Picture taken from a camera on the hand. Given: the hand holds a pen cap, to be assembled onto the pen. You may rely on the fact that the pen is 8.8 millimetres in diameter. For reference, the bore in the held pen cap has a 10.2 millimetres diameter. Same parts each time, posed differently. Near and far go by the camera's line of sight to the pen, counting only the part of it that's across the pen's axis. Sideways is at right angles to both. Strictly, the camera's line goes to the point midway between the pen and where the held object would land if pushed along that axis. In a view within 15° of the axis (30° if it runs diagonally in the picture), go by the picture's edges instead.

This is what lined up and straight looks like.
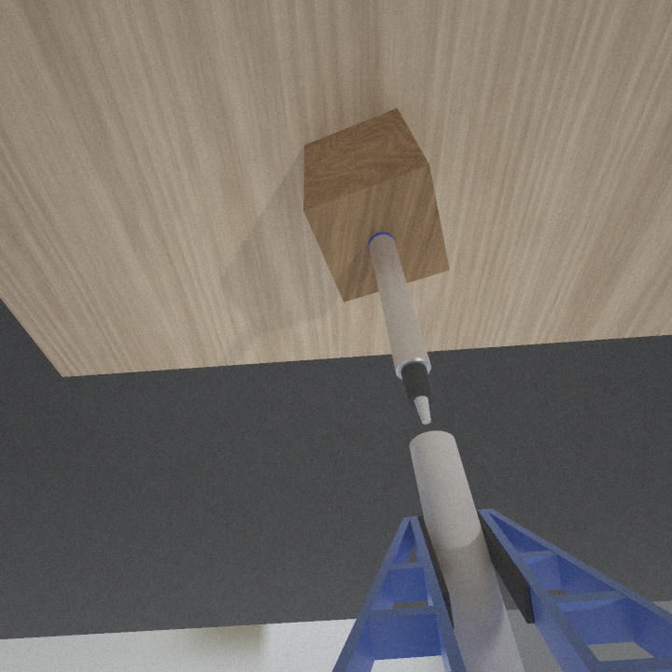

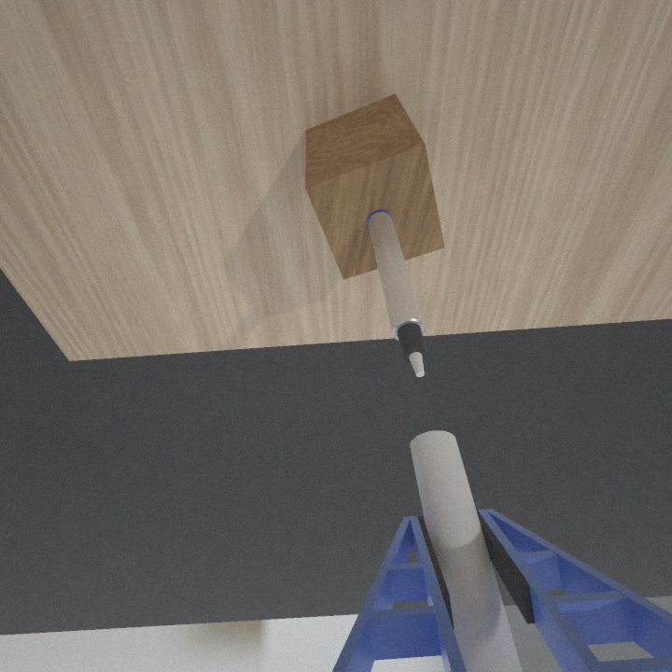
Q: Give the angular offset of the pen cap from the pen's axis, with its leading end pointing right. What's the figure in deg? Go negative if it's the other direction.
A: 0.7
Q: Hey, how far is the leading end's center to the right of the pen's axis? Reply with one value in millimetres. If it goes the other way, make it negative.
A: -1.5
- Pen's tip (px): (420, 374)
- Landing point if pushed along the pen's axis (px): (416, 377)

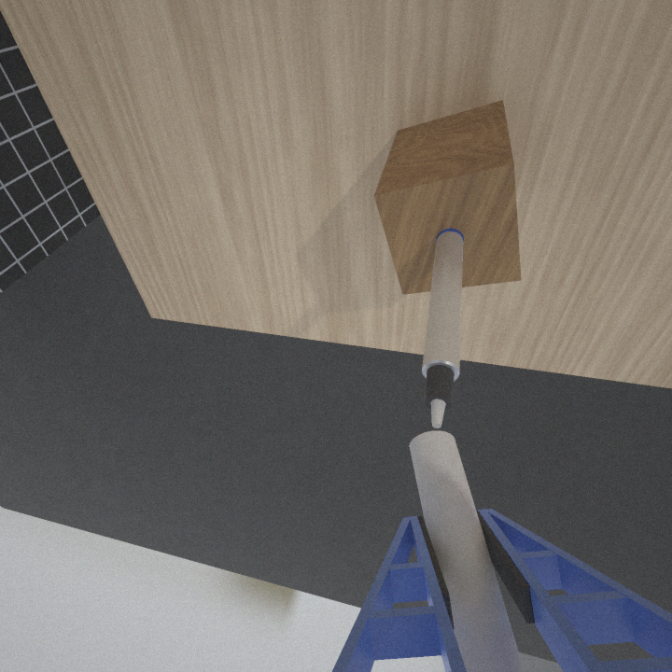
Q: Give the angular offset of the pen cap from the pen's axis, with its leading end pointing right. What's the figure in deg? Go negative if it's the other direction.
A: -16.3
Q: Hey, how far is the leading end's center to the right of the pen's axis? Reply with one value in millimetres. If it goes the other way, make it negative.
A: -1.0
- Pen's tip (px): (436, 425)
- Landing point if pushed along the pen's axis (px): (432, 428)

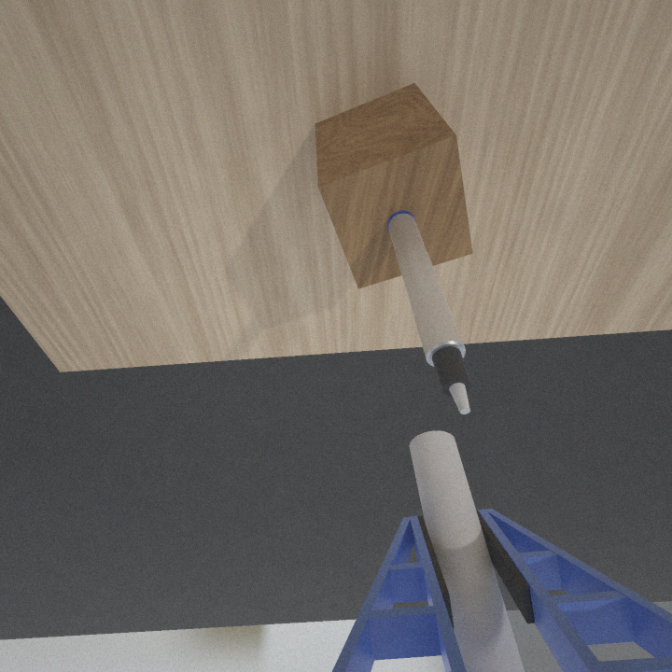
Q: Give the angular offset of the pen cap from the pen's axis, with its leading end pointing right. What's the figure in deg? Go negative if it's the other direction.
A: 0.0
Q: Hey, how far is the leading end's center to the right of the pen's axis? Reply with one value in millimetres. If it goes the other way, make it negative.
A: -11.1
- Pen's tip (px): (465, 411)
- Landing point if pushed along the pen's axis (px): (431, 440)
